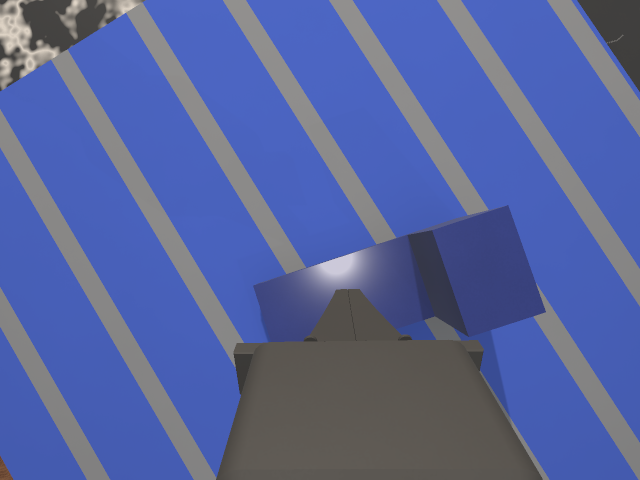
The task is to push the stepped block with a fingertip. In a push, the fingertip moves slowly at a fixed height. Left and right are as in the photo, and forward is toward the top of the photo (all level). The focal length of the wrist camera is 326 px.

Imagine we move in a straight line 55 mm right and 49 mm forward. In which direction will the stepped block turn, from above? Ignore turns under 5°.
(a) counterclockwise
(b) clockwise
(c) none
b

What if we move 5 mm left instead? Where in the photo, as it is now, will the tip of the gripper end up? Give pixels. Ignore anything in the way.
[338, 295]

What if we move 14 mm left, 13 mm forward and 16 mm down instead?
[322, 270]
